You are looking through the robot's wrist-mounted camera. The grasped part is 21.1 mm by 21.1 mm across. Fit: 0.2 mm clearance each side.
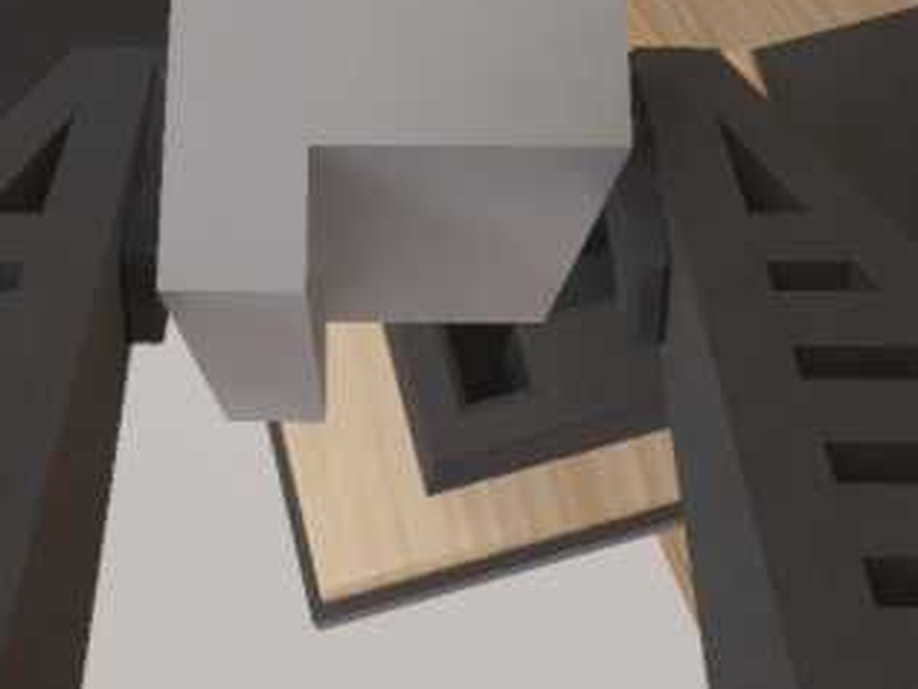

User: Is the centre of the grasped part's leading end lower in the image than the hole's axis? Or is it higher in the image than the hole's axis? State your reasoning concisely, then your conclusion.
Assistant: Tip at [387, 261], hole at [539, 270]
Gap along the axis ≈ 66.5 mm
Pushed straight in, it lands at [385, 398]
Its miss has a component of 127.6 px down in the image
Scale that way ≈ 10.12 px/mm
Offset = 127.6 / 10.12 = 12.6 mm
Answer: Lower

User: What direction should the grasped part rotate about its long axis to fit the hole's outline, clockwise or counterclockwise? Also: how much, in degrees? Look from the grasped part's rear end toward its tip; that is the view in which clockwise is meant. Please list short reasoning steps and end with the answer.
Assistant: Across its tip, its midline runs from [233, 261] to [541, 262]
Matched to the hole, that would run from [237, 301] to [535, 222]
So it's rolled about 15° clockwise
Answer: 15° counterclockwise

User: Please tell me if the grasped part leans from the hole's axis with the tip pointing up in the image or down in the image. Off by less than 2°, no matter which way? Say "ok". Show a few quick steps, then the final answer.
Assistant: Tip at [387, 261]
30 mm back along its center line: [393, 154]
If it were straight, that would be at [389, 148]
The difference has a component of 5.7 px down in the image
At about 18.04 px/mm, that's 5.7 / 18.04 = 0.3 mm
Its rear end leans asin(0.3 / 30) = 1° that way, so its tip points up in the image
Answer: ok

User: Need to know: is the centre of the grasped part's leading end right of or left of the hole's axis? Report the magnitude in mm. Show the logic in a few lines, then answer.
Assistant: Tip at [387, 261], hole at [539, 270]
Gap along the axis ≈ 66.5 mm
Pushed straight in, it lands at [385, 398]
Its miss has a component of 156.1 px left
Scale that way ≈ 9.88 px/mm
Offset = 156.1 / 9.88 = 15.8 mm
Answer: 15.8 mm left
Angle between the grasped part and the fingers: 50°
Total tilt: 1°
